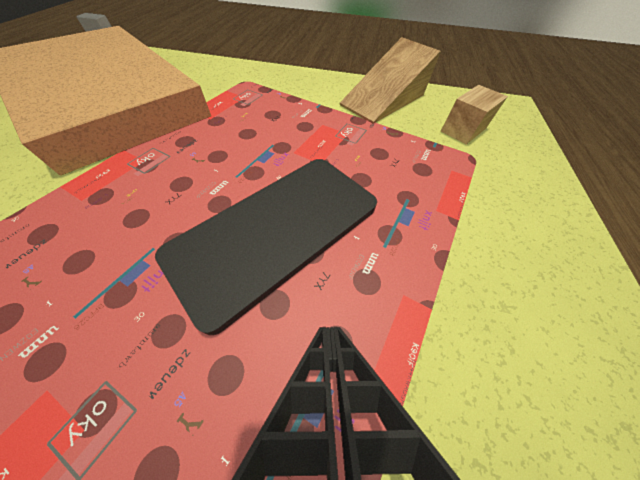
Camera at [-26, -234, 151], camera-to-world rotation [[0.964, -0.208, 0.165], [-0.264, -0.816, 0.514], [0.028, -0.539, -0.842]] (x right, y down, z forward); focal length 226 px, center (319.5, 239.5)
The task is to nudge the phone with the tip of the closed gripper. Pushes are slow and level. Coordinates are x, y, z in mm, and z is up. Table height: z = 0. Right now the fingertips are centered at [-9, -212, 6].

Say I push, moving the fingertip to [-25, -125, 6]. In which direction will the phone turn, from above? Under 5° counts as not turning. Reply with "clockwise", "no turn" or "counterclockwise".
no turn

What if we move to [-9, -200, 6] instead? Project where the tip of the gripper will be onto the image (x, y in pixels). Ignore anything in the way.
[324, 314]

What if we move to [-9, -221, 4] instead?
[333, 349]

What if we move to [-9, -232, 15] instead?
[341, 368]

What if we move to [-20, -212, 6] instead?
[312, 338]
